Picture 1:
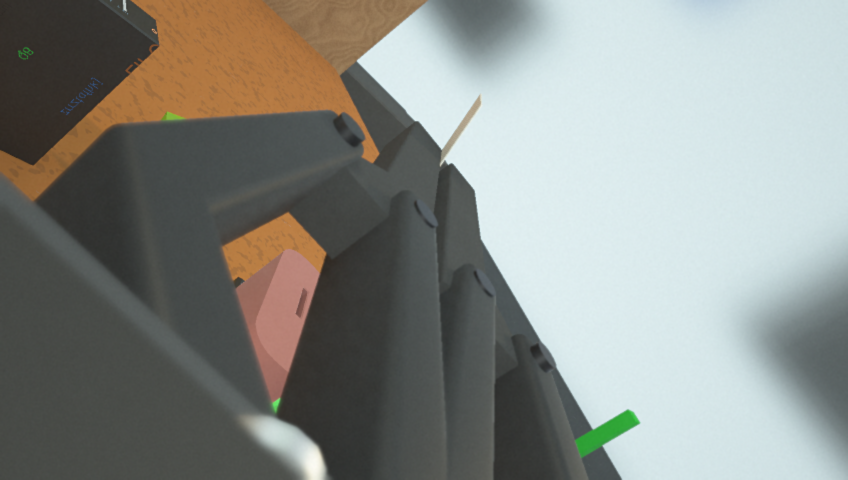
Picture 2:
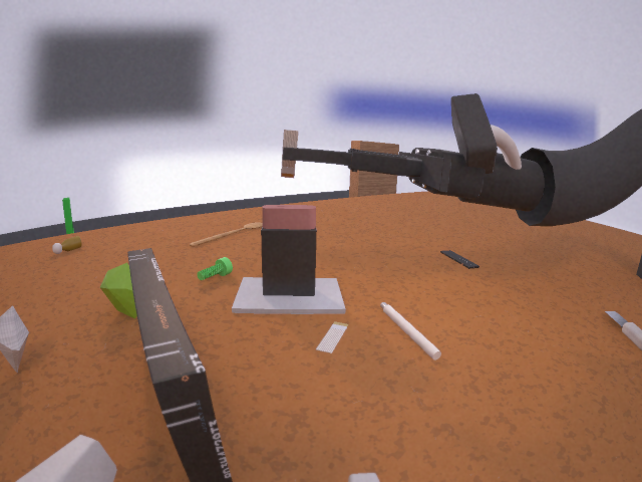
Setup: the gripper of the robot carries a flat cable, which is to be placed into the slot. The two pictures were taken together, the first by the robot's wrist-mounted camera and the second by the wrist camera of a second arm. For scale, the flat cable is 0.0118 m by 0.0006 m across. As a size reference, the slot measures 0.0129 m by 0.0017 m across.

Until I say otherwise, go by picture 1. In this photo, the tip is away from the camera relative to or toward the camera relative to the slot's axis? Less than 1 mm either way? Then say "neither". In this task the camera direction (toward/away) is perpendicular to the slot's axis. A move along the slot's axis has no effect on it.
toward
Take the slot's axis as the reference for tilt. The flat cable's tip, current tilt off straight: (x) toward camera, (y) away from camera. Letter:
y
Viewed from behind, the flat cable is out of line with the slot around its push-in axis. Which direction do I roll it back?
Counterclockwise
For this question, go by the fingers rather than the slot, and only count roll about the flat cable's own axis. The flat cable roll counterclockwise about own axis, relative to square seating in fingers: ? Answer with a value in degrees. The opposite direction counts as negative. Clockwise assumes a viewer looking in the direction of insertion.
1
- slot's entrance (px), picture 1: (302, 302)
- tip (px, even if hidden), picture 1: (379, 248)
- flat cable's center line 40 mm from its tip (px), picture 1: (475, 107)
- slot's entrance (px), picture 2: (285, 206)
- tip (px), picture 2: (287, 177)
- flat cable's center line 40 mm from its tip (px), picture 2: (291, 132)
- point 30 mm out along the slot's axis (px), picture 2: (285, 171)
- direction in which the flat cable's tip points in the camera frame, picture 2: [-0.11, 0.81, 0.57]
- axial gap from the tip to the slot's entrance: 25.0 mm
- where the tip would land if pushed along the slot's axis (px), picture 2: (287, 206)
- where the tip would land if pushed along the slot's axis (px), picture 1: (301, 305)
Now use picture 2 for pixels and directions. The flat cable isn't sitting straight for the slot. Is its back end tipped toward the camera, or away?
Toward
